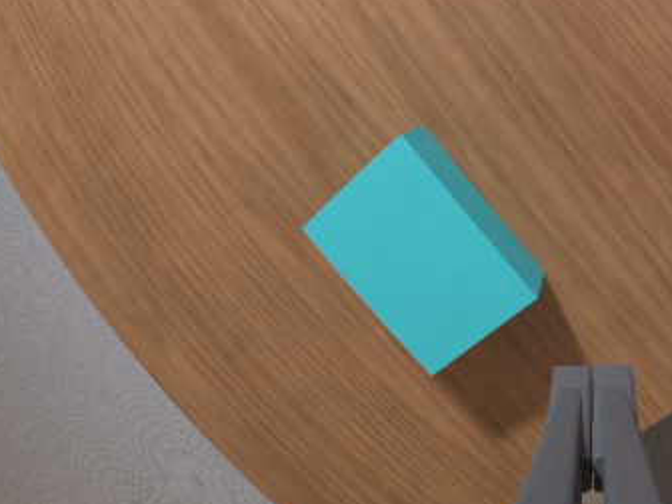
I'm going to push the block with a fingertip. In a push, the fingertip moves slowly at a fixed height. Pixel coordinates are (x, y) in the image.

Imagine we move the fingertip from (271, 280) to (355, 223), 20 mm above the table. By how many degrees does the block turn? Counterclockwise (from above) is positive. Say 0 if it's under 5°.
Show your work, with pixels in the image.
In the image, it goes mostly right.
The center of mass is at (425, 250).
The push's line passes above the center of mass.
Pushing right, above the center of mass, turns it clockwise.
Answer: -21
